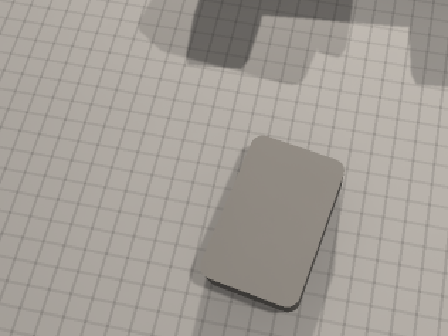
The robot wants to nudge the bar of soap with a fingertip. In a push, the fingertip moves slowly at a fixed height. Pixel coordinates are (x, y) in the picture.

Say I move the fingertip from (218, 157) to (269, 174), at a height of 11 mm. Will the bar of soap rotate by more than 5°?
Yes
